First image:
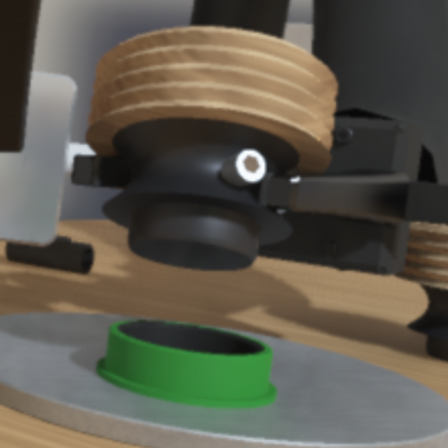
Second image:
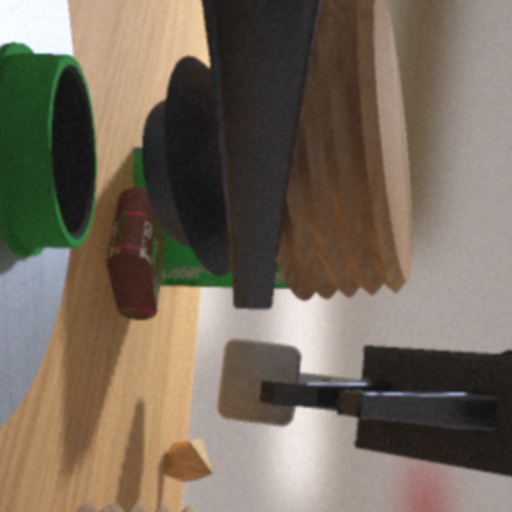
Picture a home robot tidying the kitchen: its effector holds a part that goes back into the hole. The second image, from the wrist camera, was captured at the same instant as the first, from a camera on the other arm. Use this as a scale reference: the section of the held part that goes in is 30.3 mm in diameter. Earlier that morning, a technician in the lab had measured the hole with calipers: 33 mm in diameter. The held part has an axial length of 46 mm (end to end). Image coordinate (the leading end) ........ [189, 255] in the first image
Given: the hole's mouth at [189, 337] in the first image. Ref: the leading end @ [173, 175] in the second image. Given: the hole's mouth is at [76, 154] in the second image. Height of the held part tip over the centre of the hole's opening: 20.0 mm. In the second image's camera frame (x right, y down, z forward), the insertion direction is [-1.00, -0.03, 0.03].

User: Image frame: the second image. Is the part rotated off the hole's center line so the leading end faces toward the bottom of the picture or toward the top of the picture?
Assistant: Down
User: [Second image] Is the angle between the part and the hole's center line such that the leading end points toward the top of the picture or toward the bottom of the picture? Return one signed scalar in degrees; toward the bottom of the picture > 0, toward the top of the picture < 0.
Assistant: 9.4
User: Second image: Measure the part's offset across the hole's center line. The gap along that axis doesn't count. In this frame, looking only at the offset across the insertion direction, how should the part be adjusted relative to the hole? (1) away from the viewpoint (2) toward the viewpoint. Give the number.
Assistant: 2
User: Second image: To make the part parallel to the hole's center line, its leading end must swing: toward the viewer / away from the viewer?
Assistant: Toward
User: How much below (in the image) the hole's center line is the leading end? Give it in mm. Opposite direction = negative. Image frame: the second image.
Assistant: 3.8
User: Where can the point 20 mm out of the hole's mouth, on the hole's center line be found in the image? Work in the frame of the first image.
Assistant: [199, 255]
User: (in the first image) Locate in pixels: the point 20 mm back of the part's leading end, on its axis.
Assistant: [200, 176]
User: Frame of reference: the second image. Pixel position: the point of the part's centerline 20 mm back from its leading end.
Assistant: [263, 160]
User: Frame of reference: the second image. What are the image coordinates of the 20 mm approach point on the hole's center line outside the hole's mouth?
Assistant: [172, 156]
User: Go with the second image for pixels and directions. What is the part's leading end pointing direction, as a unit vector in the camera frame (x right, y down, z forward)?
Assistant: [-0.94, 0.07, 0.34]
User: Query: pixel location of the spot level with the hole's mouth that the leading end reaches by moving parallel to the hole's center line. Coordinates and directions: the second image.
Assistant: [79, 173]
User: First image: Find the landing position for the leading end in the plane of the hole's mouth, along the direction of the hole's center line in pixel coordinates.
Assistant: [179, 338]
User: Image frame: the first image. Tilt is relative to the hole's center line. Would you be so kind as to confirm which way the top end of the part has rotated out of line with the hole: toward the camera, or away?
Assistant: Away
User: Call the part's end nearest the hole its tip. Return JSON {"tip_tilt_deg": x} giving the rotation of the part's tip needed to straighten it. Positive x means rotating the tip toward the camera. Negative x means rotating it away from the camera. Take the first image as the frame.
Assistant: {"tip_tilt_deg": -18.8}
